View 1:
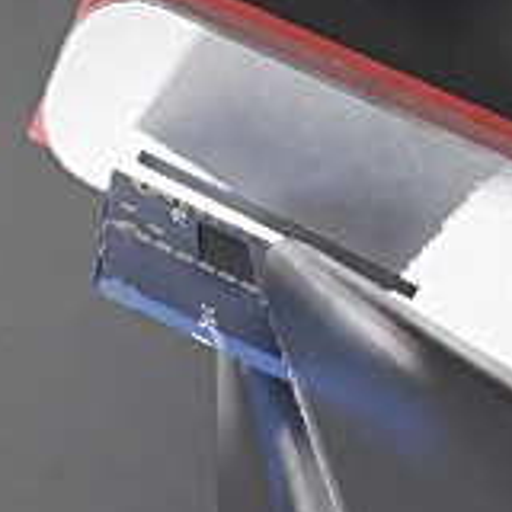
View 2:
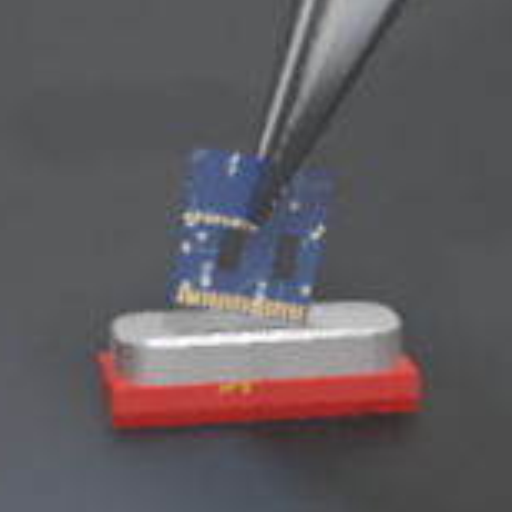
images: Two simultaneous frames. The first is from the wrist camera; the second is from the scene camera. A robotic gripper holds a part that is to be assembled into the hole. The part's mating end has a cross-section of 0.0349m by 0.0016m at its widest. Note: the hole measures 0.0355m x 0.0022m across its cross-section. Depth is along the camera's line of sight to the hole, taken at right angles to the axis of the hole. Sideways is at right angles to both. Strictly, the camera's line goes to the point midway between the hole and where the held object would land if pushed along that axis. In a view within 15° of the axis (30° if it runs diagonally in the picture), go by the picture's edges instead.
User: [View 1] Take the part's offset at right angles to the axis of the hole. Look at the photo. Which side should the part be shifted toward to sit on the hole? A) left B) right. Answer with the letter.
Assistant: B
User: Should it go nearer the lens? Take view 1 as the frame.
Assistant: Yes
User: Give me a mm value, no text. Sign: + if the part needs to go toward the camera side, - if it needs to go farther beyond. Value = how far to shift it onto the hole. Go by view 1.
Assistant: 1
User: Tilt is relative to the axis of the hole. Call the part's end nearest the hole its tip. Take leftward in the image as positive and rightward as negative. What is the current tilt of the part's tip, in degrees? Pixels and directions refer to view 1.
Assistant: 11°
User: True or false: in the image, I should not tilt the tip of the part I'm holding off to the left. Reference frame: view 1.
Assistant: True
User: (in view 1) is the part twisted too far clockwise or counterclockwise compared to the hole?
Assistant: clockwise
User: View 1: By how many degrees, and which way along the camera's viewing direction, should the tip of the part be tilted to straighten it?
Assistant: 7° toward the camera
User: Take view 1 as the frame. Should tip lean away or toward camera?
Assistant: toward
